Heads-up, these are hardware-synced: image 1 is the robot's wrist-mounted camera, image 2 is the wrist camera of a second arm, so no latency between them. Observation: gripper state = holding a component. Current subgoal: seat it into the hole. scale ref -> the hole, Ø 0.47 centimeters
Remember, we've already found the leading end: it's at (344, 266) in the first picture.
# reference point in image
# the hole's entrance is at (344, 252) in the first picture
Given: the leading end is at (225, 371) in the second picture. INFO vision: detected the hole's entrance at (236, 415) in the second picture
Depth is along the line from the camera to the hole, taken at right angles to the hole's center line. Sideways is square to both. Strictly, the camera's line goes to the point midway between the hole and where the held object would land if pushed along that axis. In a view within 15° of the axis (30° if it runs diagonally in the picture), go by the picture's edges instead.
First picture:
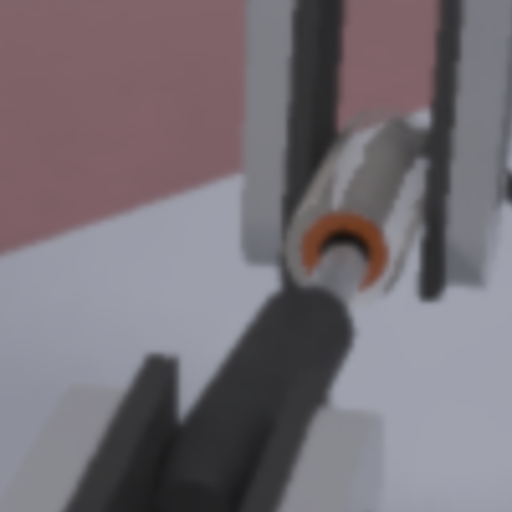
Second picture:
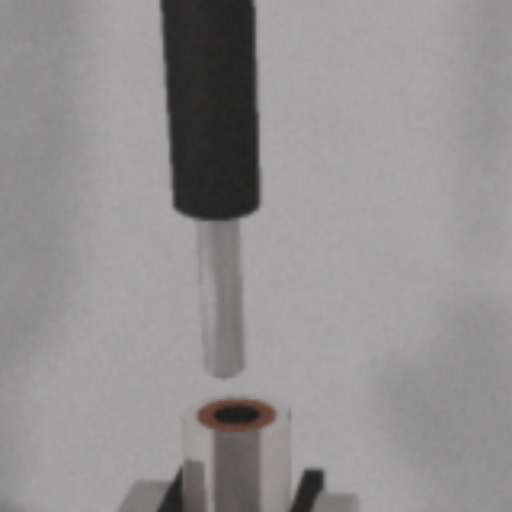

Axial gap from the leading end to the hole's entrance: 0.0052 m
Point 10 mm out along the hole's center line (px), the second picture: (236, 322)
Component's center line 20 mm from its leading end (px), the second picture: (216, 183)
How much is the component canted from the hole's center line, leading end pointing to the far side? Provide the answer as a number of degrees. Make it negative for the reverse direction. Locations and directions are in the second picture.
7
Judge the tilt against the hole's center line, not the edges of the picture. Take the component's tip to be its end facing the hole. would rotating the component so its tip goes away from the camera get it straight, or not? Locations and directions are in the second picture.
no
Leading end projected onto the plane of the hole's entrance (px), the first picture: (355, 242)
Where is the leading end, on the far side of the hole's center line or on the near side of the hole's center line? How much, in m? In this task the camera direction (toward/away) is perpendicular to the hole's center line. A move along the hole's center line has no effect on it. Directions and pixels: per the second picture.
0.0008 m to the near side
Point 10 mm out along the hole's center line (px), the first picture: (323, 299)
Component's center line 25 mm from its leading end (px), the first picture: (287, 359)
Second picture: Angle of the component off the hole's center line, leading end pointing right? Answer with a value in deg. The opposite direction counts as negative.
2
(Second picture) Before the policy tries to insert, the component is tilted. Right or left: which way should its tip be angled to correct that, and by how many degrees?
Left, 2 degrees
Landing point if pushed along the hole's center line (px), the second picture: (225, 418)
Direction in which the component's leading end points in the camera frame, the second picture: [-0.09, 0.87, 0.48]
